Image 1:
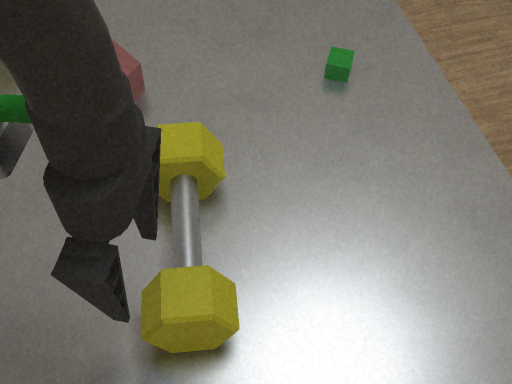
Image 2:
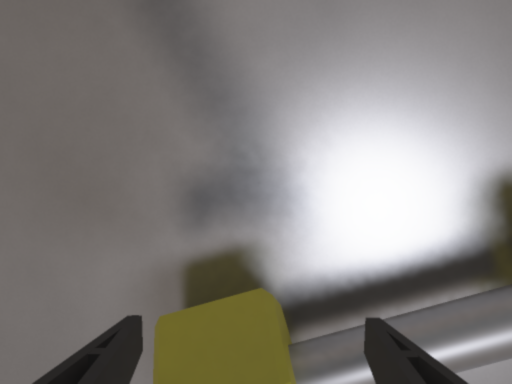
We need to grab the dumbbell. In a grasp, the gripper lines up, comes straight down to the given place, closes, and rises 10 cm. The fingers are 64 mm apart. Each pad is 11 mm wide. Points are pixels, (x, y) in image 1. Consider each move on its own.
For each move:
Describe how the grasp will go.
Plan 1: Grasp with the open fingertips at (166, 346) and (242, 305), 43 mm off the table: It slips out of the fingers as they lift.
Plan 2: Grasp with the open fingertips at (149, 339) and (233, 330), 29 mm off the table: A finger hits the dumbbell on the way in.
